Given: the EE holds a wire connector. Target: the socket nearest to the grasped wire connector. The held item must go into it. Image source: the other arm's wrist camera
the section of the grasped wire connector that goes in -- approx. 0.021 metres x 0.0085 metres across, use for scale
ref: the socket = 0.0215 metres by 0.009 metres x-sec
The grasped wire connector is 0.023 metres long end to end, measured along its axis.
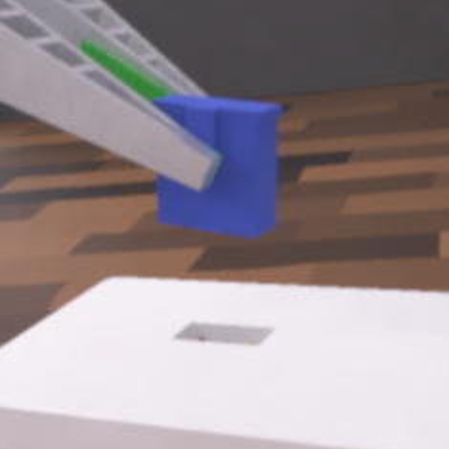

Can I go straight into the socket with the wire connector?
No. Tilt the wire connector's tail end 8.7 degrees left, pivoting on its lower end. Shift the wire connector 2 mm left and 14 mm farther from the camera. Then push it straight in.

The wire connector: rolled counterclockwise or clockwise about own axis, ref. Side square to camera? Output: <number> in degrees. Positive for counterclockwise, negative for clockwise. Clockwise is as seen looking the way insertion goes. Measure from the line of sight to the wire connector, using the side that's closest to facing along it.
-30.3

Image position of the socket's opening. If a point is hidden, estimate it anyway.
[223, 333]

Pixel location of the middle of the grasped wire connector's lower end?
[216, 225]

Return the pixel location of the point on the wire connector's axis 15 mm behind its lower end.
[216, 147]

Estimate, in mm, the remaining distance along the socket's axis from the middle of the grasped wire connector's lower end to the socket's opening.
29 mm
